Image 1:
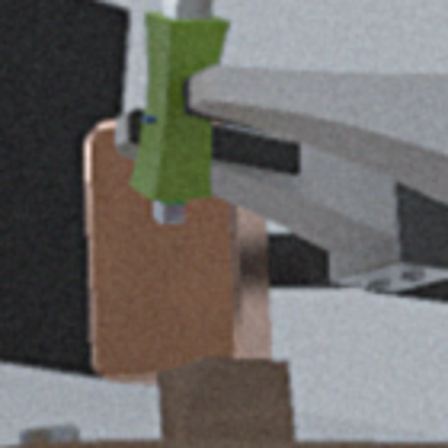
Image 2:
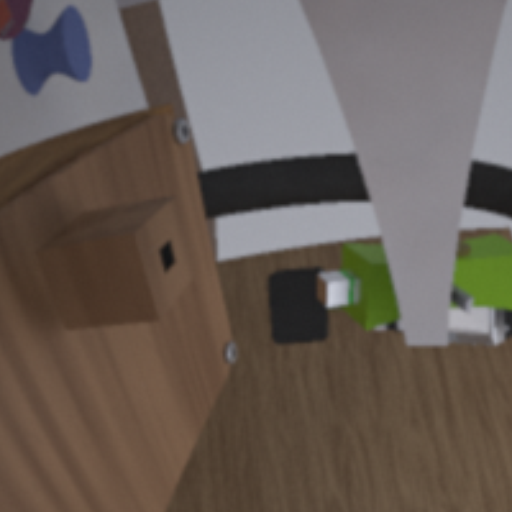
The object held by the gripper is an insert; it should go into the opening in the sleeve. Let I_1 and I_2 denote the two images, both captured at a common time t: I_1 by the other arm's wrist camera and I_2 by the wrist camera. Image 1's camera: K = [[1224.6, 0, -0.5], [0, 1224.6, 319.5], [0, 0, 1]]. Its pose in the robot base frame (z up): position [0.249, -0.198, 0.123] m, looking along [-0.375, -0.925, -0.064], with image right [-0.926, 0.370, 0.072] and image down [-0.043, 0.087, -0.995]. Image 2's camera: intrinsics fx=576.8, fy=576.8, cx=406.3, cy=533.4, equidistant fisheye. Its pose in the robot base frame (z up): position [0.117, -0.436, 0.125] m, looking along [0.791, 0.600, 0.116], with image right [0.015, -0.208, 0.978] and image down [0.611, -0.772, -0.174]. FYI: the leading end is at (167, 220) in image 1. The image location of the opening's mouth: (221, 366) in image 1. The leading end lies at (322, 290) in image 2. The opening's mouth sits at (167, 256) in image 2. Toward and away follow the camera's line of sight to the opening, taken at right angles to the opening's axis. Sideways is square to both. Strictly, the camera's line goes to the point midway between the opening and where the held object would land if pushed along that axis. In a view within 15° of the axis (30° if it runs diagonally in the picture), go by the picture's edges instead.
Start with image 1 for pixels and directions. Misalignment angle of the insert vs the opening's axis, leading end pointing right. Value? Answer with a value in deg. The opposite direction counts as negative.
-9

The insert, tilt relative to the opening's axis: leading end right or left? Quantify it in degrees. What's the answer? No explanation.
Left, 9°

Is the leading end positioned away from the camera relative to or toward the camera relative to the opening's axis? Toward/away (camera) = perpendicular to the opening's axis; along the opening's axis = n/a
Away

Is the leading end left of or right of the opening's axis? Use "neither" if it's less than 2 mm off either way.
Left

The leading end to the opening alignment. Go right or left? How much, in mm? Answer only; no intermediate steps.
Right, 6.5 mm

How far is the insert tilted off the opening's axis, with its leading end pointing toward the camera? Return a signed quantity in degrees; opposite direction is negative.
-34

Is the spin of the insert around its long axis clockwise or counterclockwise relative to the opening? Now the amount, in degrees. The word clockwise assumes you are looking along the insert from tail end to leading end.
Can't tell exactly from this view: somewhere between 37° clockwise and 16° counterclockwise. I'd look again from closer, or from another side.

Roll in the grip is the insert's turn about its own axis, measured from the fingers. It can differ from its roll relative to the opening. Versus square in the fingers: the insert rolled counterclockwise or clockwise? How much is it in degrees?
Unclear from this view: probably between 55° clockwise and 2° clockwise. I'd look again from closer, or from another side.

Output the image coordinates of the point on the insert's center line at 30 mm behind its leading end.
(186, 25)

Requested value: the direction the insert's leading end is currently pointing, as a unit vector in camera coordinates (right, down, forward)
[-0.04, 0.92, 0.39]

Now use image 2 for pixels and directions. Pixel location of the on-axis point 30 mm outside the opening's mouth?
(370, 244)

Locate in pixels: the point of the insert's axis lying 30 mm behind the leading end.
(500, 271)

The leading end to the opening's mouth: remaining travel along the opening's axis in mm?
24.0 mm

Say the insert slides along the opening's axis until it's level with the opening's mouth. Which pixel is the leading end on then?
(161, 298)

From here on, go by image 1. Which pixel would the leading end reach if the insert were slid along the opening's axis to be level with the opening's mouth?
(178, 371)
